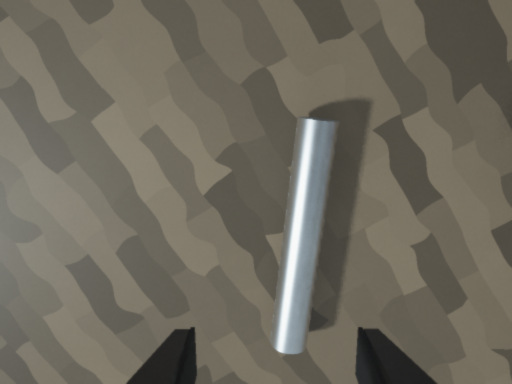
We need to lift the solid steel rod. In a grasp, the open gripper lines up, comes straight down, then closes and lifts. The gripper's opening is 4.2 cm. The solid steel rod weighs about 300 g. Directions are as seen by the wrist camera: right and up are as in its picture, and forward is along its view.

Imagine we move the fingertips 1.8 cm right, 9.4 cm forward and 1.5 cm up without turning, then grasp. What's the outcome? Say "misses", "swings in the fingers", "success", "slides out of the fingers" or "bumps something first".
misses

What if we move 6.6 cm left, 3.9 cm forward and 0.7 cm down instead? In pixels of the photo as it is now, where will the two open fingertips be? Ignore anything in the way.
[26, 329] and [144, 329]

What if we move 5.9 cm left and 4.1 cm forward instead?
[49, 308] and [165, 307]
